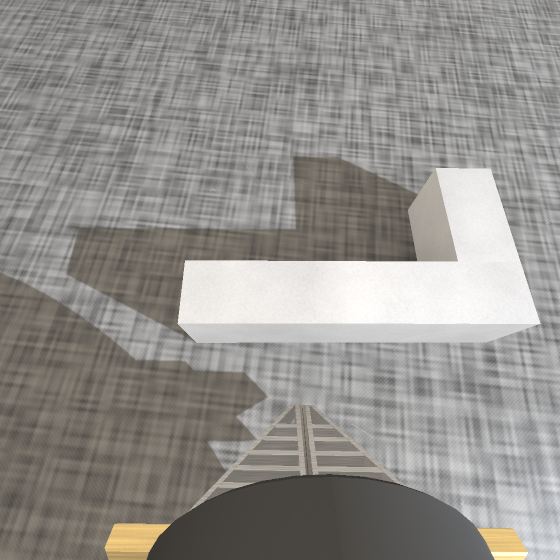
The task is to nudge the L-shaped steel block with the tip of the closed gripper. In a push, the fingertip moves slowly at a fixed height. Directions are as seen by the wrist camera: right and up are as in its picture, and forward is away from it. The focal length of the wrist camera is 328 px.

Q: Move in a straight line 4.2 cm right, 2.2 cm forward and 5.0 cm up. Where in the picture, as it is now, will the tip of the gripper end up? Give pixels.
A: (390, 283)

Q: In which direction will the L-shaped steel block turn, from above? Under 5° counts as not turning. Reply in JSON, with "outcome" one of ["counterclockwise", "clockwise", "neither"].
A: {"outcome": "neither"}

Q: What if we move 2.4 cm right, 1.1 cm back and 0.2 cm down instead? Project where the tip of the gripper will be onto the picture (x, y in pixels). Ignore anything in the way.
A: (370, 429)

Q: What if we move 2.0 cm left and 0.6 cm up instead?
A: (249, 397)

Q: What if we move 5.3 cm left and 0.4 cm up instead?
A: (168, 402)
